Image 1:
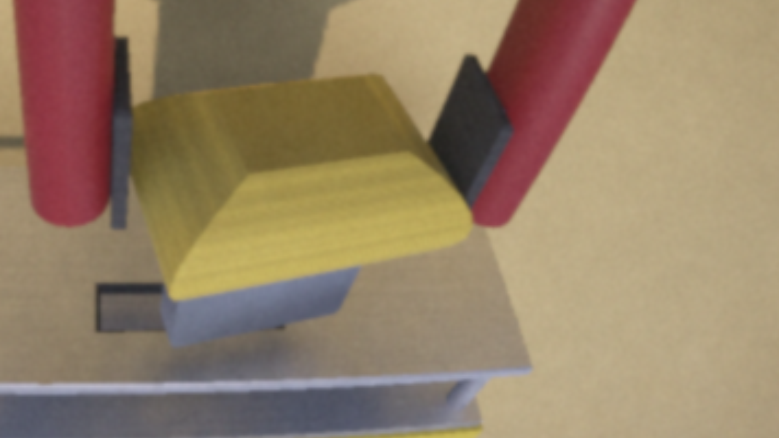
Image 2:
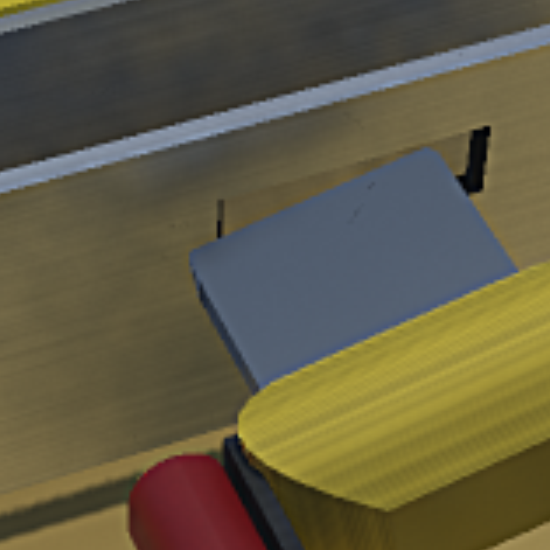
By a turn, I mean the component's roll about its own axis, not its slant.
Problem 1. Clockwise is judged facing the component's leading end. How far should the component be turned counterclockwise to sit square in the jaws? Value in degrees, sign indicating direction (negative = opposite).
11.7
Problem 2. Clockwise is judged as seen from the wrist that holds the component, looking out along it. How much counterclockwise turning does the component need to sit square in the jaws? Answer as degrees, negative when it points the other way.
-11.7
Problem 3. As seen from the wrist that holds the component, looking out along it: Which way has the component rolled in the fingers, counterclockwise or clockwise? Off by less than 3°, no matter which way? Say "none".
counterclockwise
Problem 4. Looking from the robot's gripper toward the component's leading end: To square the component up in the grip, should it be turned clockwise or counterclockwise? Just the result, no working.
clockwise
